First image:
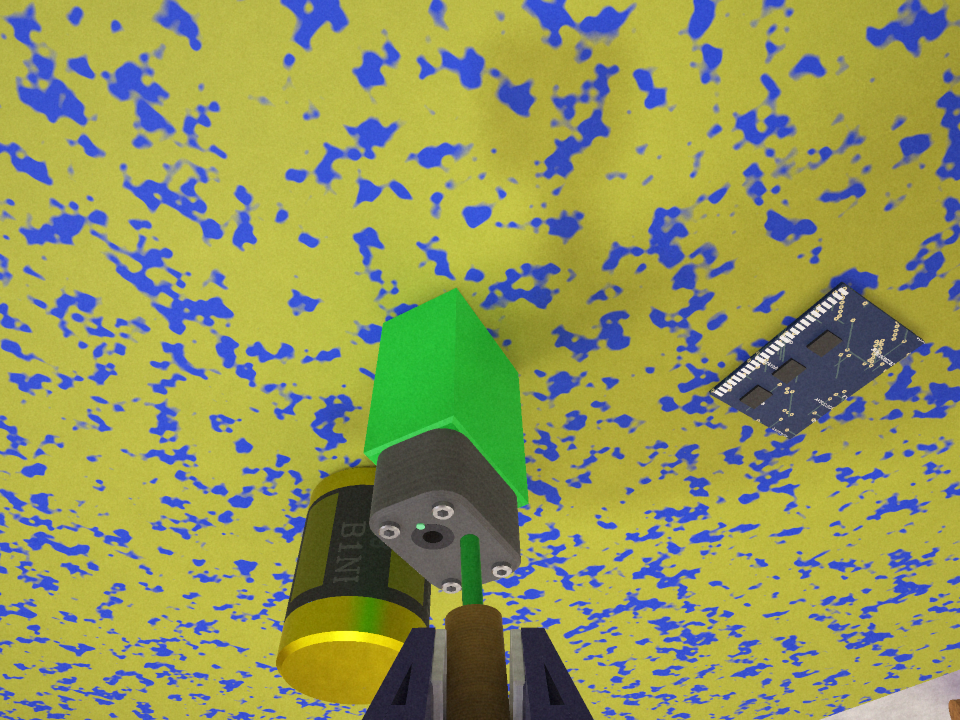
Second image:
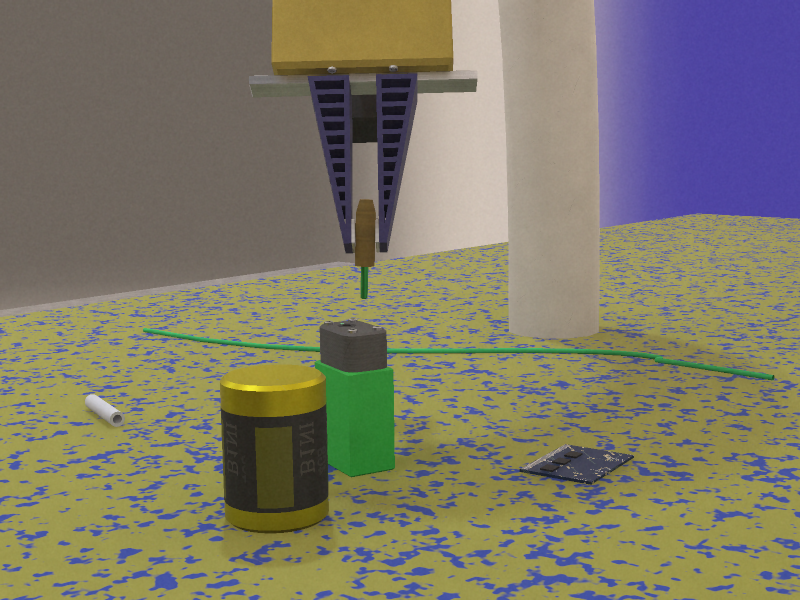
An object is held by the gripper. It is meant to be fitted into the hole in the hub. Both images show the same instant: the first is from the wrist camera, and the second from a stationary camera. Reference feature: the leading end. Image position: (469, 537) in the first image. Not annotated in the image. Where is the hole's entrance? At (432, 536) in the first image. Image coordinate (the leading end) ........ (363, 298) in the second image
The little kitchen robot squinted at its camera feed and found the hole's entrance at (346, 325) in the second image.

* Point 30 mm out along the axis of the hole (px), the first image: (427, 662)
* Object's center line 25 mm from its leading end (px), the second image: (365, 252)
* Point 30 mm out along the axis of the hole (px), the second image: (345, 269)
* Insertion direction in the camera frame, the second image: [0.01, 0.99, 0.16]
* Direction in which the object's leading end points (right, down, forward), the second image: [-0.03, 0.99, 0.16]
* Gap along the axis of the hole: 11.7 mm
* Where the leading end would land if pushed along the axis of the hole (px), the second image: (364, 319)
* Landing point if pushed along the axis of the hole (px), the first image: (469, 492)
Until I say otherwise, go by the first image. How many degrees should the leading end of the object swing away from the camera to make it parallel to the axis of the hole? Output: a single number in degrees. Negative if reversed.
0.0
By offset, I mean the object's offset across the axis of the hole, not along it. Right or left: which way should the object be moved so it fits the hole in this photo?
left
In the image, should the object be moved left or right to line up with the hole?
Left
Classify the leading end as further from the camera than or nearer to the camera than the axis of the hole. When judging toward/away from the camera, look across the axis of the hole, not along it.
Nearer
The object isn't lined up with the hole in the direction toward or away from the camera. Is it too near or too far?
Too near
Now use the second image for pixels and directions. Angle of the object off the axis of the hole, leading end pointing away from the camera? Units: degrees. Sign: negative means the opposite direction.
0.2
